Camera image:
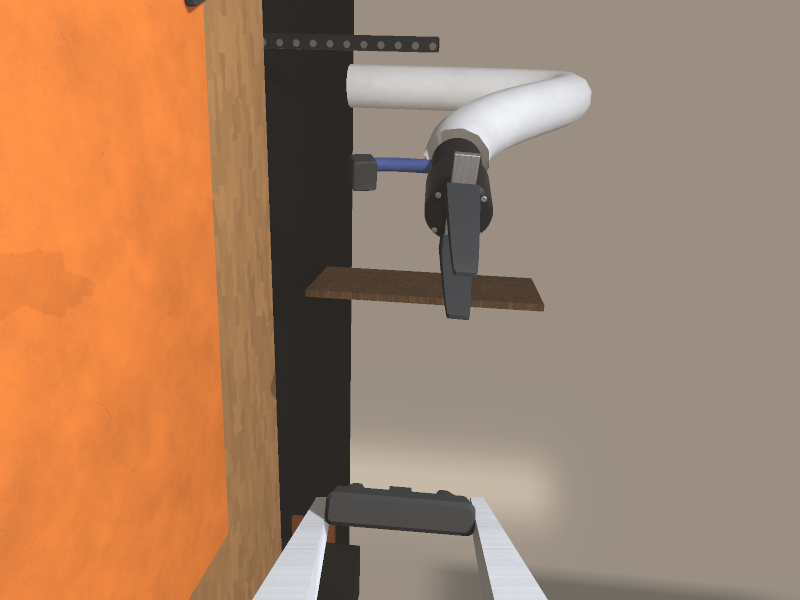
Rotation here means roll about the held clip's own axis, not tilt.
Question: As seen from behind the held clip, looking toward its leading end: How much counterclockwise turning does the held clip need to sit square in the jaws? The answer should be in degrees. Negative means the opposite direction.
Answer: 5
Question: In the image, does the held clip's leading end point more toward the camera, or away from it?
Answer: away
